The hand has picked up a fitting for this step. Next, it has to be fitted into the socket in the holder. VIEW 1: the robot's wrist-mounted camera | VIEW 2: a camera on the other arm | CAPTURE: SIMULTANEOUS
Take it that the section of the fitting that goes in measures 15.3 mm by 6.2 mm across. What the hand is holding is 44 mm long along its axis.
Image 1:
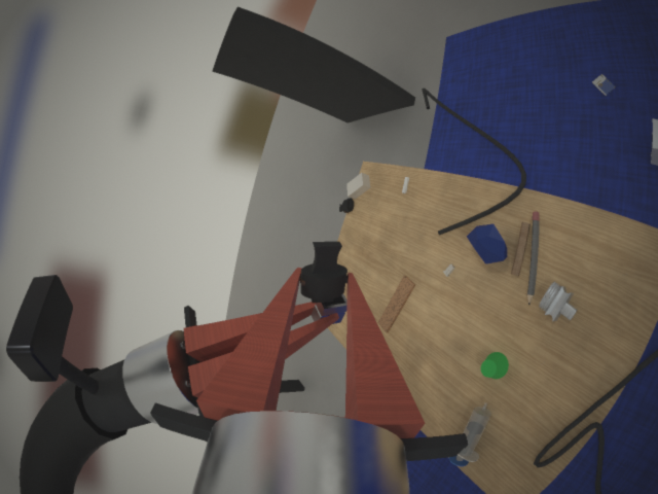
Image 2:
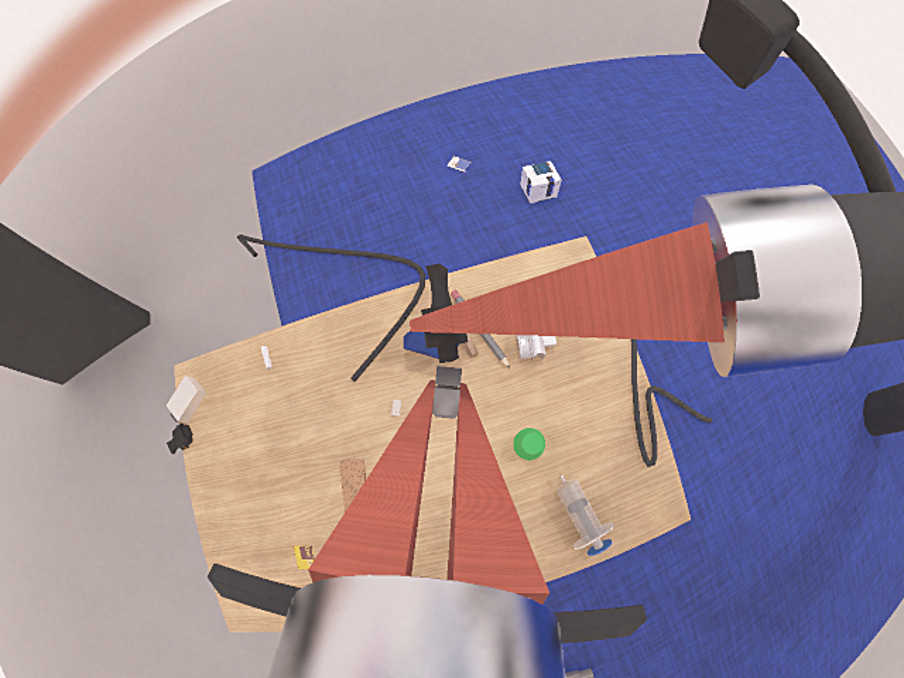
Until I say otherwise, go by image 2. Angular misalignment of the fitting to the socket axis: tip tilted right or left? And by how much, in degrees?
right, 13 degrees
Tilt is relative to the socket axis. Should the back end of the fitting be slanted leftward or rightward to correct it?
It should be slanted rightward.
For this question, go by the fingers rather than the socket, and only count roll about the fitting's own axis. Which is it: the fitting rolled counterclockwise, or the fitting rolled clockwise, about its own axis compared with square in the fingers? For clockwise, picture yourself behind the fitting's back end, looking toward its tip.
counterclockwise
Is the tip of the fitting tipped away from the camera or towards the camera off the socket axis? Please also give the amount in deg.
away, 5 degrees
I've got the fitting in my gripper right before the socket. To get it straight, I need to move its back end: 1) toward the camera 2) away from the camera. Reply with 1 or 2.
2
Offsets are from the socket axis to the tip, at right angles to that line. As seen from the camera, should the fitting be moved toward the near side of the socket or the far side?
far
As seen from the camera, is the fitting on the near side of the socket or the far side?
near
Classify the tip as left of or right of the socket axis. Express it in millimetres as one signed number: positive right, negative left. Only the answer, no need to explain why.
0
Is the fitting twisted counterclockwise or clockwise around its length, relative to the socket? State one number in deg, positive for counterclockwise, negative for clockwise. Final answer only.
-12
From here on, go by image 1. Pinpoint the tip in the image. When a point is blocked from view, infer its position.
(321, 299)
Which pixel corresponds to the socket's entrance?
(334, 300)
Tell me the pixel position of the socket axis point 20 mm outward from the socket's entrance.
(342, 281)
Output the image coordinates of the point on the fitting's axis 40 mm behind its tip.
(326, 249)
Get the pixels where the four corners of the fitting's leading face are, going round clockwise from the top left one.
(310, 297), (330, 296), (332, 301), (312, 303)
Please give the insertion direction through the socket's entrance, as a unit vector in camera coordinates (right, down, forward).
[-0.27, 0.76, 0.59]
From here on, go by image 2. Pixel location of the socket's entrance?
(449, 367)
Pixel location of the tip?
(449, 360)
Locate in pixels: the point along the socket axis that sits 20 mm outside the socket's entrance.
(453, 326)
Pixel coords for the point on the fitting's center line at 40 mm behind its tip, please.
(438, 275)
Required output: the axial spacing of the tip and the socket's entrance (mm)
3 mm
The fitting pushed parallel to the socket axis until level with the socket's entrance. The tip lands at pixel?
(448, 367)
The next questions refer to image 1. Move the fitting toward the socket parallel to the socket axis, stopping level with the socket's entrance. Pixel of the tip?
(320, 302)
